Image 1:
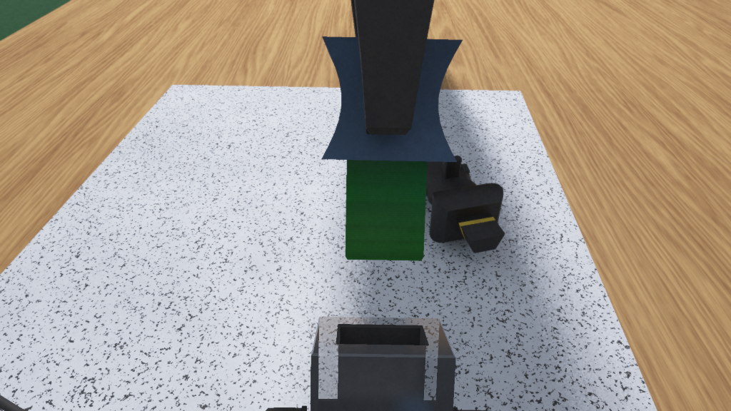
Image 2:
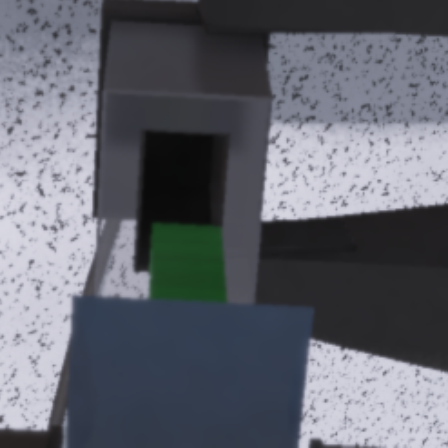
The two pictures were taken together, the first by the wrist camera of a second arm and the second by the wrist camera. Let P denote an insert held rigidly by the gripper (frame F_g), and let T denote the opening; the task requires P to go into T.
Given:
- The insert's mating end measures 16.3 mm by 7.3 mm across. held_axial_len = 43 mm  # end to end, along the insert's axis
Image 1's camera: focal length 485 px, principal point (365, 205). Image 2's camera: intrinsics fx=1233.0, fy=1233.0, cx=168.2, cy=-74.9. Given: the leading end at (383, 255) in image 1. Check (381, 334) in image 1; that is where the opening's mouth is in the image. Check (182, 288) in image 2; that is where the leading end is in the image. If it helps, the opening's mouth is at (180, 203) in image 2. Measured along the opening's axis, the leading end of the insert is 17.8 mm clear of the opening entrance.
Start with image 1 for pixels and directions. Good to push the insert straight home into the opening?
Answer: Yes. It's lined up and straight, so guide it straight in.
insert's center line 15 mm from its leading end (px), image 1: (385, 186)
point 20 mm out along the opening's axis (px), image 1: (383, 245)
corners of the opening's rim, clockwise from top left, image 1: (340, 324), (420, 326), (426, 344), (338, 342)
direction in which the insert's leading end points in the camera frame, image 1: [-0.02, 0.99, 0.15]
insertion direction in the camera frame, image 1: [-0.02, 0.99, 0.15]
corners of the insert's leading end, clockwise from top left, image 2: (154, 223), (219, 226), (209, 350), (146, 347)
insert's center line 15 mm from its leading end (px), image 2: (183, 377)
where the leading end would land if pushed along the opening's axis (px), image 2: (181, 203)
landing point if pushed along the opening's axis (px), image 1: (381, 334)
